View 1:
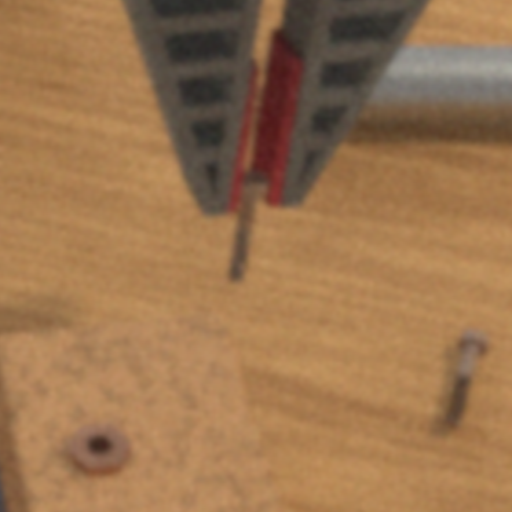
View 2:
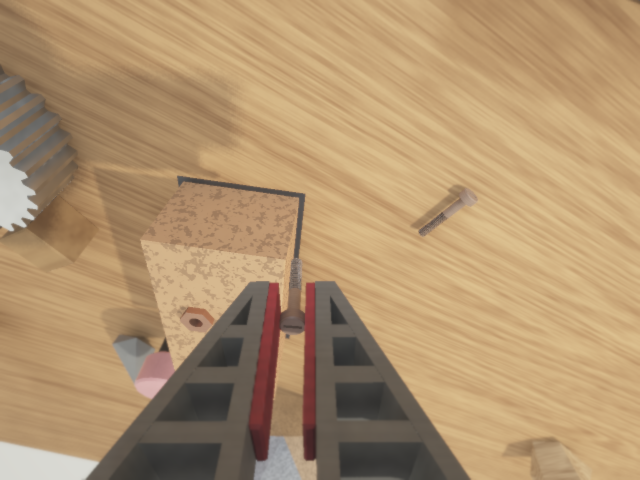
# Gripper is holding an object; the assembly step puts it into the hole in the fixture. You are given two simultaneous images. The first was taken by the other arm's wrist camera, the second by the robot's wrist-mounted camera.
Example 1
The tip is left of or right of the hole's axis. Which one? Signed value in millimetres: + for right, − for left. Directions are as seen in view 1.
21.1

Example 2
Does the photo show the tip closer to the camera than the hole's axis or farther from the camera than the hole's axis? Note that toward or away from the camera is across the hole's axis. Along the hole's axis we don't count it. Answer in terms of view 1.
Farther

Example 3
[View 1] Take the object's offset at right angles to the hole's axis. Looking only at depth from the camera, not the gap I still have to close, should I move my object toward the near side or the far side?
Toward the near side.

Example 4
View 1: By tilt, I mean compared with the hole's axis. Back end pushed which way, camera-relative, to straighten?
Toward the camera.

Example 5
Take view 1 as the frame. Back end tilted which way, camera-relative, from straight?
Away from the camera.

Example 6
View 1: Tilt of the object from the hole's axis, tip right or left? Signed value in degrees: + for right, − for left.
-3

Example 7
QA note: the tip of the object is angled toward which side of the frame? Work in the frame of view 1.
Left
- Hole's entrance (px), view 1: [99, 445]
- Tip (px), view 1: [235, 278]
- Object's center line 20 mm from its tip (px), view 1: [250, 186]
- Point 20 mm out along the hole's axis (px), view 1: [102, 360]
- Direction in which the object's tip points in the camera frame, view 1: [-0.05, 0.77, 0.64]
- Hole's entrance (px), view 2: [195, 322]
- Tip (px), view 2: [296, 262]
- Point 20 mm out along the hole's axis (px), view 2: [171, 381]
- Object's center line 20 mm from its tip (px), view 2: [293, 321]
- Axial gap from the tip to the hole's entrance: 1.3 mm
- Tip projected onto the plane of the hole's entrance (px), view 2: [297, 258]
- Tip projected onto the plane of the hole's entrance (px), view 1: [235, 284]
